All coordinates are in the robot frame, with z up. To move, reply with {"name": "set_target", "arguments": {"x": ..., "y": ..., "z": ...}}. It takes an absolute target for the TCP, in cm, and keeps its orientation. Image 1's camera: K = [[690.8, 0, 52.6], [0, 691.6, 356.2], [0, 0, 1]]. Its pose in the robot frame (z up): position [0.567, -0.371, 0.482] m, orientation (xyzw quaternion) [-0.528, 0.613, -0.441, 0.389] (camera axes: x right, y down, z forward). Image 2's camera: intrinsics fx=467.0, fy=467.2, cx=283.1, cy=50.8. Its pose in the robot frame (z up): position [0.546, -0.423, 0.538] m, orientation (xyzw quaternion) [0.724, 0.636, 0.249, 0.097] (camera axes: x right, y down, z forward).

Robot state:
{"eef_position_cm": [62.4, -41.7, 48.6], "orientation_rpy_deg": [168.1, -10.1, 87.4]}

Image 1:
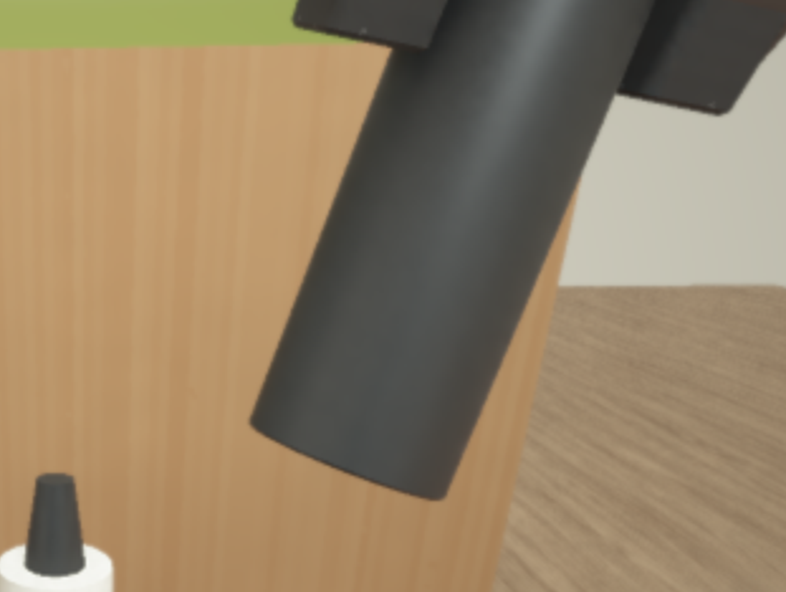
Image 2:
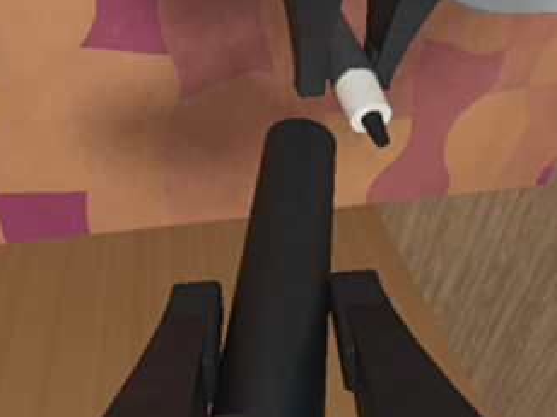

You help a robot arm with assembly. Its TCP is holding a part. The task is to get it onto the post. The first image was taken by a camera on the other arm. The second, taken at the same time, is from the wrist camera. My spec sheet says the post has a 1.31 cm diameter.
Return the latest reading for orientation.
[168.1, -10.1, 87.4]

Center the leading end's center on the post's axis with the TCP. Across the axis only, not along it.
{"name": "set_target", "arguments": {"x": 63.6, "y": -39.3, "z": 48.5}}

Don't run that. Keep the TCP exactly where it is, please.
{"name": "set_target", "arguments": {"x": 62.4, "y": -41.7, "z": 48.6}}
